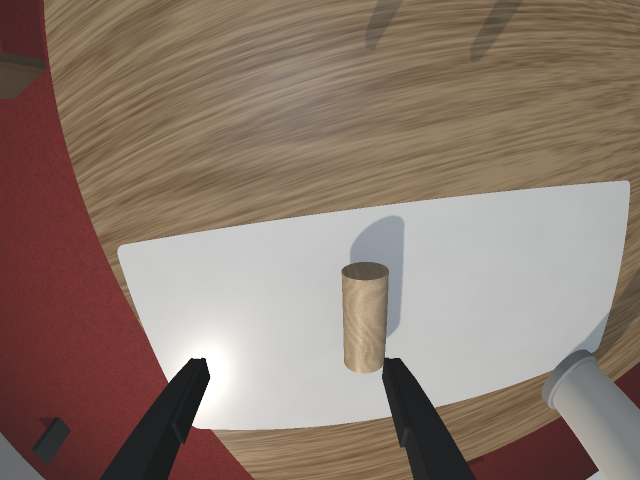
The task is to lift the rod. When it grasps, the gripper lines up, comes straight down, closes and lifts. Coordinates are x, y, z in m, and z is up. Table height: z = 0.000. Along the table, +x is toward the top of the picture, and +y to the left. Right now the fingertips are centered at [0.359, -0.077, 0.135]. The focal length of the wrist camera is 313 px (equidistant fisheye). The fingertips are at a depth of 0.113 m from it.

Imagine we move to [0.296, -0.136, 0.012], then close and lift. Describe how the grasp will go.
It's held firmly, and lifts cleanly.
